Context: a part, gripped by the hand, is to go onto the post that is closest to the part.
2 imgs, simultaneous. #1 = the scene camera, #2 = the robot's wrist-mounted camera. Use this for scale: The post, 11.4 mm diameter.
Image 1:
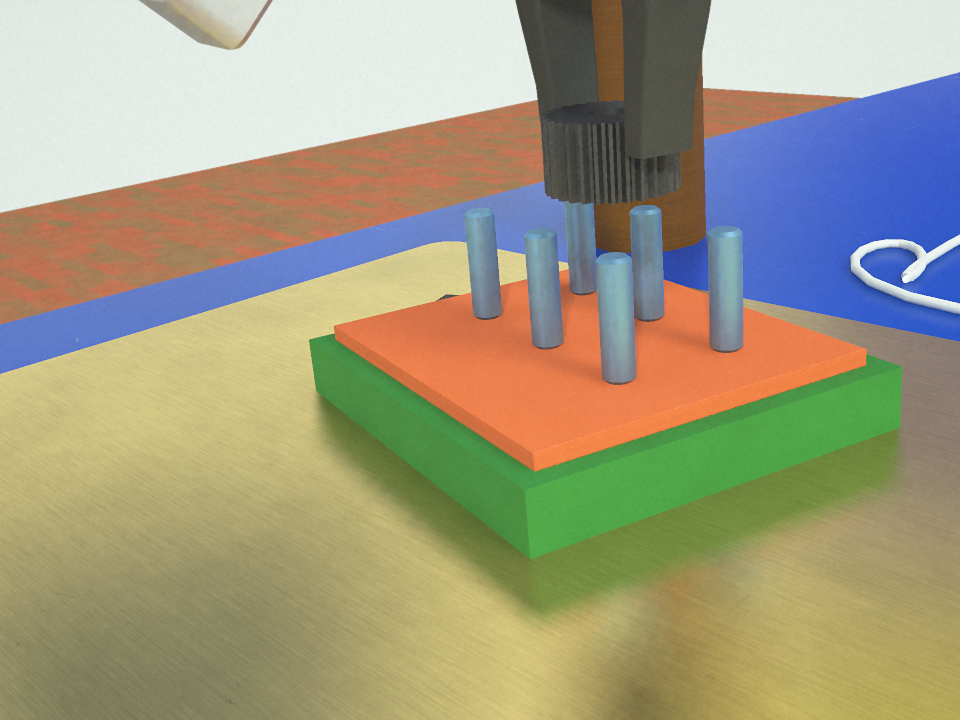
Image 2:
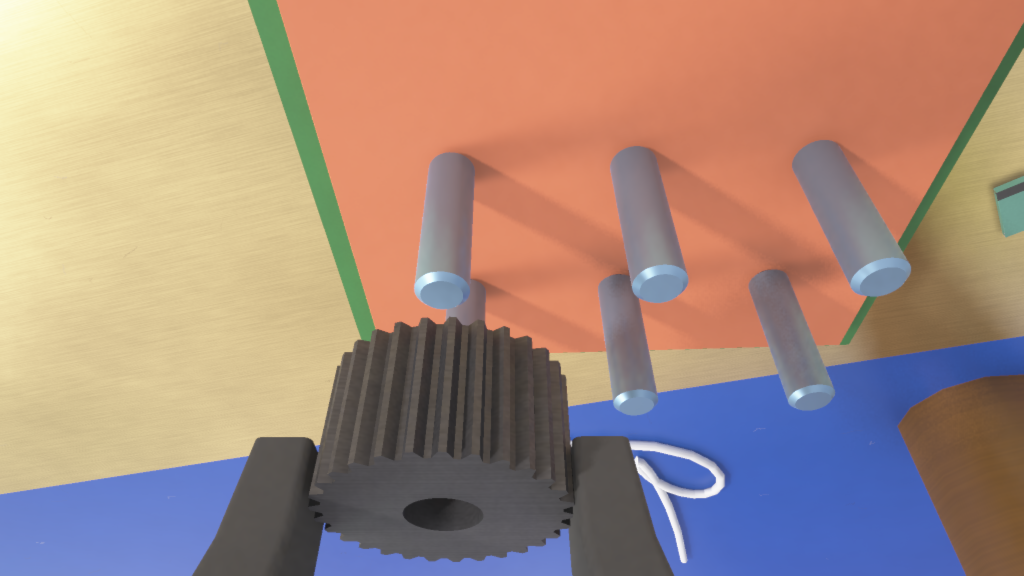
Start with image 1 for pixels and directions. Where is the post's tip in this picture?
[613, 255]
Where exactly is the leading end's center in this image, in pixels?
[612, 188]
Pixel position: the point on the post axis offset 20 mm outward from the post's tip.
[610, 193]
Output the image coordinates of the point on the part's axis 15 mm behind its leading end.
[610, 140]
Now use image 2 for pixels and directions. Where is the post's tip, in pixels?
[441, 295]
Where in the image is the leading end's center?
[452, 389]
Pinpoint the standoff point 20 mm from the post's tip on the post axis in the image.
[435, 377]
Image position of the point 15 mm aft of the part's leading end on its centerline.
[446, 464]
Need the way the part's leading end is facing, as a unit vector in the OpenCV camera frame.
[0.00, -0.74, 0.67]
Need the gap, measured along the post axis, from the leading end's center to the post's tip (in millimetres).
20.9
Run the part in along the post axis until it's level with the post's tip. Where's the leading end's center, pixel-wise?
[457, 304]
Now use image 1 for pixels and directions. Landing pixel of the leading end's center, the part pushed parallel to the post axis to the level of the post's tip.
[615, 252]
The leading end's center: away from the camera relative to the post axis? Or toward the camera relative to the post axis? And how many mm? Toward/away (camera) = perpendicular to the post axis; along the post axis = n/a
4.1 mm away
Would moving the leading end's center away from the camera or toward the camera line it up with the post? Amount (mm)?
4.1 mm toward
